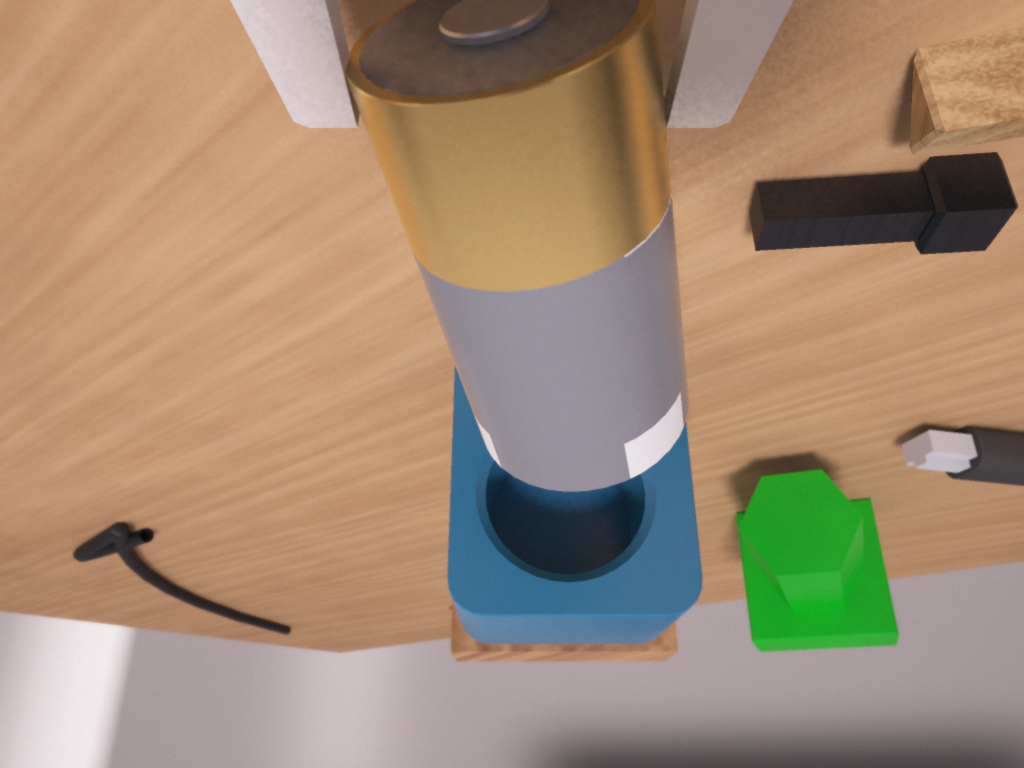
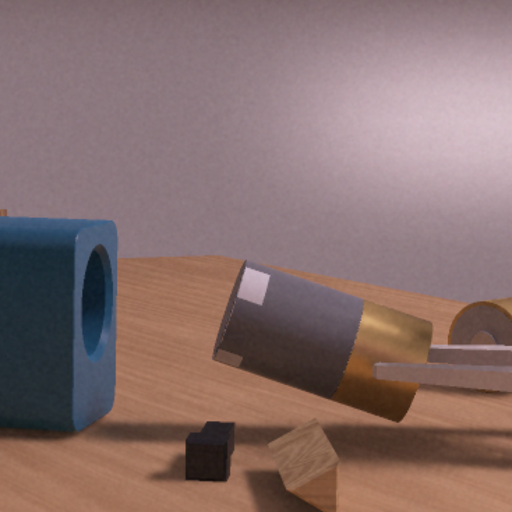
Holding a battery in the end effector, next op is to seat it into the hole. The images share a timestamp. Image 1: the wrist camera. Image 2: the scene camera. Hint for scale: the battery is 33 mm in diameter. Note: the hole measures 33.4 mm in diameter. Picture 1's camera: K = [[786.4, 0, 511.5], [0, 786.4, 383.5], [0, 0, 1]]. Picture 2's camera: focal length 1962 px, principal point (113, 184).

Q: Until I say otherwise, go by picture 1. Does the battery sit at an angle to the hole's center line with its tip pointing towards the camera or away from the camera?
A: towards
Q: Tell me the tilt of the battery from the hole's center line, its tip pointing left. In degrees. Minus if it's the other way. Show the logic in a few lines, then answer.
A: Tip at (582, 407)
50 mm back along its center line: (517, 118)
If it were straight, that would be at (622, 205)
The difference has a component of 125.9 px left
At about 9.26 px/mm, that's 125.9 / 9.26 = 13.6 mm
Its back end leans asin(13.6 / 50) = 16° that way, so its tip points right
Answer: -16
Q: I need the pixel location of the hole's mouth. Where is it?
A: (565, 490)
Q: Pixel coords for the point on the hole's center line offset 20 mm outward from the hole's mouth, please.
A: (572, 456)
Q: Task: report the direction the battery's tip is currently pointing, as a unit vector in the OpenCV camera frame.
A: [0.21, 0.68, 0.70]
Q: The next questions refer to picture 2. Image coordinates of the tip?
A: (228, 309)
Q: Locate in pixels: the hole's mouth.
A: (97, 303)
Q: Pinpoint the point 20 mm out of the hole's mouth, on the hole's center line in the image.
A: (159, 306)
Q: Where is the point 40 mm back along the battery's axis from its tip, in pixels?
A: (350, 350)
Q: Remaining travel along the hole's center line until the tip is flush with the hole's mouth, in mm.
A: 42.1 mm
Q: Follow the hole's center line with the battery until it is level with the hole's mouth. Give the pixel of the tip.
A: (97, 303)
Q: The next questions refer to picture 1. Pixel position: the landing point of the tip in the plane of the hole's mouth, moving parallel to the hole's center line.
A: (566, 491)
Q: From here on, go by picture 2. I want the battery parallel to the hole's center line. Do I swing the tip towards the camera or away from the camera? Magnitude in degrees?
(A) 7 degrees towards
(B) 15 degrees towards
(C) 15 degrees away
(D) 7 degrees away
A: C
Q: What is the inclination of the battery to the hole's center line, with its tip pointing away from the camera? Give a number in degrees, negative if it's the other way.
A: -15
